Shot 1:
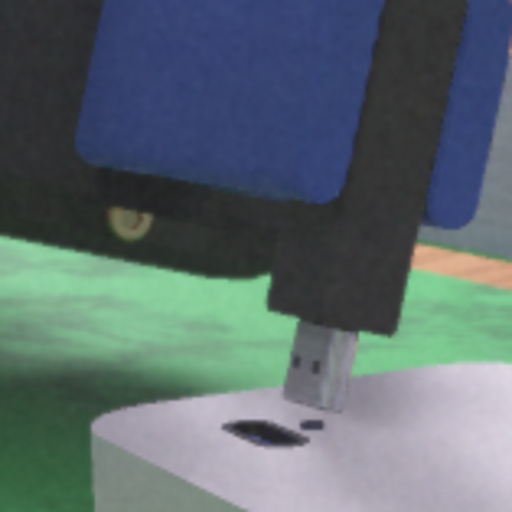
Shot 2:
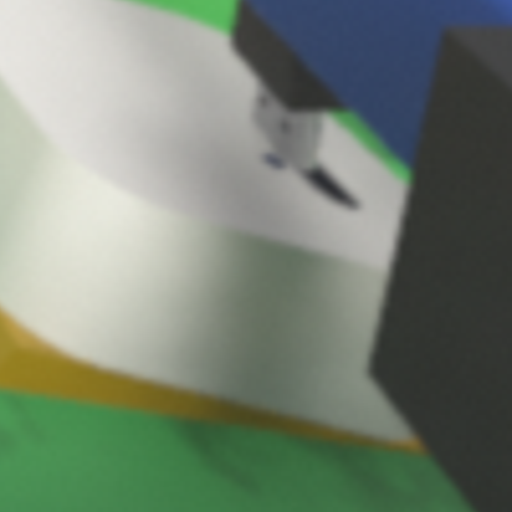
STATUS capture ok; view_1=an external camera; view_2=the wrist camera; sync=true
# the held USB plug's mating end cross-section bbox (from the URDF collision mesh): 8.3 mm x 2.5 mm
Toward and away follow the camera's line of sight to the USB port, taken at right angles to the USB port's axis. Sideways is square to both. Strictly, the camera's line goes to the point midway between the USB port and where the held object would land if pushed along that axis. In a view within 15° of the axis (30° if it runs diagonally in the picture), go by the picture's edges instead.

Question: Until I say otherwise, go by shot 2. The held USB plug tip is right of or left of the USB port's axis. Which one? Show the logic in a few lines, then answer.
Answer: Leading end at [281, 143], USB port at [314, 174]
Gap along the axis ≈ 1.9 mm
Pushed straight in, it lands at [273, 161]
Its miss has a component of 43.1 px left
Scale that way ≈ 12.88 px/mm
Offset = 43.1 / 12.88 = 3.3 mm
Answer: left

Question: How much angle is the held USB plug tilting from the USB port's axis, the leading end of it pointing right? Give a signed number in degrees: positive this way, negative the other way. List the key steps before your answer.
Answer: Leading end at [281, 143]
10 mm back along its center line: [299, 51]
If it were straight, that would be at [326, 51]
The difference has a component of 23.6 px left
At about 12.98 px/mm, that's 23.6 / 12.98 = 1.8 mm
Its back end leans asin(1.8 / 10) = 10° that way, so its leading end points right
Answer: 10

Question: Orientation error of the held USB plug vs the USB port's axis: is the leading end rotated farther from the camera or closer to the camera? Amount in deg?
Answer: 15° farther

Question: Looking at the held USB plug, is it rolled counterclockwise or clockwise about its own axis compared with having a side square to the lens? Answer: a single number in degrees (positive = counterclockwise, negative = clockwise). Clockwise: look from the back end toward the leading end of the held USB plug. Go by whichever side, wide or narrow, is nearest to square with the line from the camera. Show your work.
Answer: Across its leading end, its midline runs from [268, 143] to [295, 143]
Square to the camera, that would run from [266, 138] to [296, 148]
So it's rolled about 34° counterclockwise
Answer: 34
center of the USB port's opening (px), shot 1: [265, 434]
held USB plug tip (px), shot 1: [311, 406]
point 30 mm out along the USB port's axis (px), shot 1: [249, 78]
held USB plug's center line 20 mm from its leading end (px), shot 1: [361, 171]
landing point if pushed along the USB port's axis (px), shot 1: [312, 428]
